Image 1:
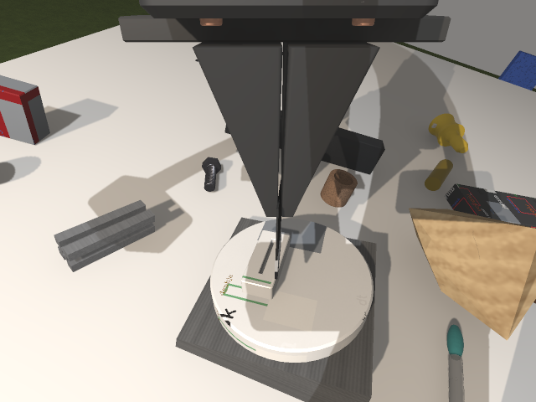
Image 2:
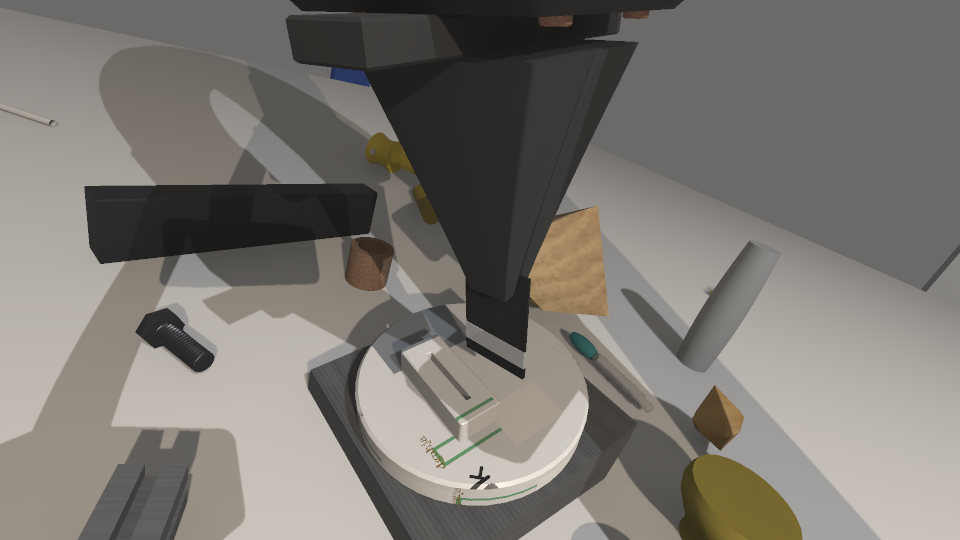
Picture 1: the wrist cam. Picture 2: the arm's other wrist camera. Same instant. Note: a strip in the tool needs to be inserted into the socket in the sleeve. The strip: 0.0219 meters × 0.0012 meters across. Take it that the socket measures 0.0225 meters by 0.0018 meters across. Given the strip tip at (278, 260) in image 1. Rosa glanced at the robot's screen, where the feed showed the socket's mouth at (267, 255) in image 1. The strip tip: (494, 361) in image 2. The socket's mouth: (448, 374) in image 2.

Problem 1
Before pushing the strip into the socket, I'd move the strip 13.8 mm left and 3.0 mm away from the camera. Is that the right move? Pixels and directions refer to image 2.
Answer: Not yet. Swing the strip's back end 5.8° right and 4.1° towards the camera, pivoting on its tip. Turn it 10.6° clockwise, as seen from its back end. Then make that move, and push it straight in.

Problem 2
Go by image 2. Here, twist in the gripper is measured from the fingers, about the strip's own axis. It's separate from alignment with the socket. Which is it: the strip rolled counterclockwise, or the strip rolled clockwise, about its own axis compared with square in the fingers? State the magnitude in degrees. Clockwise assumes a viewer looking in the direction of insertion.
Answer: Clockwise, 5.7°
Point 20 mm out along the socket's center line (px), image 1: (267, 225)
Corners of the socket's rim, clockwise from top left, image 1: (271, 238), (275, 239), (262, 273), (258, 272)
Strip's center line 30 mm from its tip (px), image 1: (279, 201)
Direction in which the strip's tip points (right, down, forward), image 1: [0.00, 0.85, 0.53]
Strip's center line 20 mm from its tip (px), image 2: (495, 307)
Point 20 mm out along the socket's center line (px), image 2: (451, 328)
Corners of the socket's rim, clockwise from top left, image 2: (426, 353), (431, 351), (471, 396), (466, 399)
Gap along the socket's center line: 11.7 mm
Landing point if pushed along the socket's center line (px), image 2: (490, 386)
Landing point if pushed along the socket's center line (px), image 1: (277, 277)

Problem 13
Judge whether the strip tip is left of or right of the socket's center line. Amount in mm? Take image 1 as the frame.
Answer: Right, 4.9 mm

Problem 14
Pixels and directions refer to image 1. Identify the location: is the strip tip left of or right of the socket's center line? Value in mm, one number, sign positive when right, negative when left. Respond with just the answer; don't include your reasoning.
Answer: 4.9
